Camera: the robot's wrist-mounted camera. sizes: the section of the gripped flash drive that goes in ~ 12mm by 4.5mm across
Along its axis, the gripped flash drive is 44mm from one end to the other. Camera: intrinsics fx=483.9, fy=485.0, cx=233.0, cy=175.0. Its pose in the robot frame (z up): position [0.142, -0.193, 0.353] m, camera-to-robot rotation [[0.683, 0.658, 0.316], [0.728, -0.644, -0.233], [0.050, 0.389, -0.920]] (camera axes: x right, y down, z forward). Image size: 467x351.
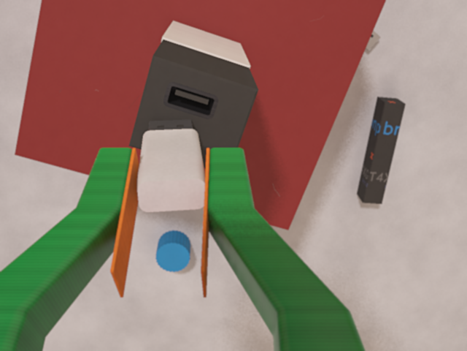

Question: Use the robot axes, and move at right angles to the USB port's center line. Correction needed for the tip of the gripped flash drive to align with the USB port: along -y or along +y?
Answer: +y
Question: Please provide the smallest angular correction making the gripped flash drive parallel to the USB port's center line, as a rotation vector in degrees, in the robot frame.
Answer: [2, -4, 0]
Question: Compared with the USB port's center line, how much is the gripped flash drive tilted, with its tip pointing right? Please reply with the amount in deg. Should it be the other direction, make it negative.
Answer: -4
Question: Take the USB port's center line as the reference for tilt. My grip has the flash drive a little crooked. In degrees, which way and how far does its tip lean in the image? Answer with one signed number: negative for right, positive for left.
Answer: 4°
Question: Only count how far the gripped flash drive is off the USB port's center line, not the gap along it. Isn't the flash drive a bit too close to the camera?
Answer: No
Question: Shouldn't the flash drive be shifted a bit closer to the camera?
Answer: Yes
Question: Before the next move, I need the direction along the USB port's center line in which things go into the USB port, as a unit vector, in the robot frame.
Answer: [0.00, 0.00, -1.00]
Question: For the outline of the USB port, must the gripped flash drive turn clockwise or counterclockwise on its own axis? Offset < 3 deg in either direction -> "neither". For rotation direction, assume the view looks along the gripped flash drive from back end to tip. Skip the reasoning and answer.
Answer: clockwise
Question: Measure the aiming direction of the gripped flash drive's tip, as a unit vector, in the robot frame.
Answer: [-0.07, -0.04, -1.00]
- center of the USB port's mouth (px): (190, 100)
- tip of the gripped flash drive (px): (170, 127)
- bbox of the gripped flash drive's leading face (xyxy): [149, 119, 192, 135]
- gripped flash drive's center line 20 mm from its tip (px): (171, 153)
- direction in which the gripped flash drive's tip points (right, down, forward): [-0.12, -0.41, 0.90]
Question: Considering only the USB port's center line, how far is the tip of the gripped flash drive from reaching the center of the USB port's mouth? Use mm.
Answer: Unclear from nearly end-on: roughly 0 to 4 mm. A side view would settle it.
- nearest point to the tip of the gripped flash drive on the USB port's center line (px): (190, 101)
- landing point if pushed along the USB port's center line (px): (170, 126)
